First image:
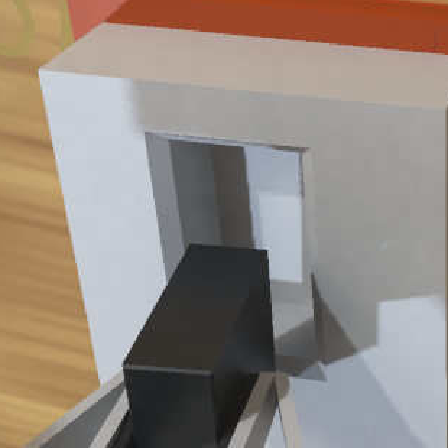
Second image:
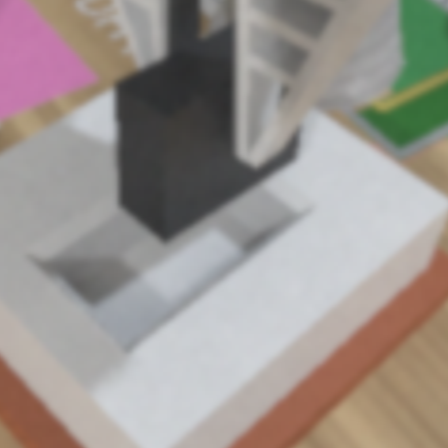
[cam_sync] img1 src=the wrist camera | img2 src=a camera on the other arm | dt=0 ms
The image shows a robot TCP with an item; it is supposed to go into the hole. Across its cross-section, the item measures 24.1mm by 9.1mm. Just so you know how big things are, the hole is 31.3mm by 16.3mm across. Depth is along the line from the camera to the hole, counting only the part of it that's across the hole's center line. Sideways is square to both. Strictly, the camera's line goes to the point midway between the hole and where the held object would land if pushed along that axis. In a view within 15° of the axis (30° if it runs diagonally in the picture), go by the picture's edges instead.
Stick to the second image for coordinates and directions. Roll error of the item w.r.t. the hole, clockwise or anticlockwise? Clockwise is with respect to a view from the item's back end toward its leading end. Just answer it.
Clockwise
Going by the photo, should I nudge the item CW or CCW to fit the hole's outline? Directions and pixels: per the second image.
Nudge it 2° CCW.
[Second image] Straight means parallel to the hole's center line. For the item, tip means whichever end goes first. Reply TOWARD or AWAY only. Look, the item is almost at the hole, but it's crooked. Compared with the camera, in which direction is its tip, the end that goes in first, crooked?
TOWARD
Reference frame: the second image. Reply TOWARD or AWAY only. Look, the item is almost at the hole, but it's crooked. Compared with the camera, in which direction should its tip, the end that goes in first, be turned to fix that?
AWAY
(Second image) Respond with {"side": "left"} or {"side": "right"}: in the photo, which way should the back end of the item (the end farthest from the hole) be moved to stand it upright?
{"side": "right"}
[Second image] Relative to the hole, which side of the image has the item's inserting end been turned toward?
Right
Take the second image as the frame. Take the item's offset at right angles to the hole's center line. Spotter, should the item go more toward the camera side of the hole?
Yes
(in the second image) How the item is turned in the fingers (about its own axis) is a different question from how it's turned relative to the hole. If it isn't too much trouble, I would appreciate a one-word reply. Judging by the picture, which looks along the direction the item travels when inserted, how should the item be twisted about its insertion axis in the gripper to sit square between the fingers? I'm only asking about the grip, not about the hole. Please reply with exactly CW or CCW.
CCW
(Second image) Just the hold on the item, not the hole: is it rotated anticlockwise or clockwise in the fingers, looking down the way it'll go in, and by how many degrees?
Clockwise, 3°
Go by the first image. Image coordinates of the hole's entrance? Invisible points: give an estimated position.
(240, 263)
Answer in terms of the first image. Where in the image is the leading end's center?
(236, 323)
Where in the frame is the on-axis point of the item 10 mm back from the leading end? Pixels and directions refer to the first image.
(210, 382)
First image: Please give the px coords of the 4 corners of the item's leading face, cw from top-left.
(190, 242), (268, 248), (278, 398), (207, 392)
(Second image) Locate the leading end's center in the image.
(210, 183)
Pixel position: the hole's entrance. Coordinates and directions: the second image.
(175, 227)
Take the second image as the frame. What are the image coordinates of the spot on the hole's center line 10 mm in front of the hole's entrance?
(180, 176)
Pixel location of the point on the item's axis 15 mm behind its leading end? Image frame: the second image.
(214, 93)
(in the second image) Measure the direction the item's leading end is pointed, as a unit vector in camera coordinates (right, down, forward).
[0.01, 0.77, 0.64]
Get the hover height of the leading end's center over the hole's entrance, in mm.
3.6
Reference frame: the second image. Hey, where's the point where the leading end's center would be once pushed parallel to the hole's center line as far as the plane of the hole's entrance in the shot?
(207, 201)
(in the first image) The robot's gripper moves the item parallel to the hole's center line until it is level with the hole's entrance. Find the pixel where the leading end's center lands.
(247, 305)
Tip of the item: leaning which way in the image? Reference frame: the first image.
Left
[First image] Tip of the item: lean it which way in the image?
Right
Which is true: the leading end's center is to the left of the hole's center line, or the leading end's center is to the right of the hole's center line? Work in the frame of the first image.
Right
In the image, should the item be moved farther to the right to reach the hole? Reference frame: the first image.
No
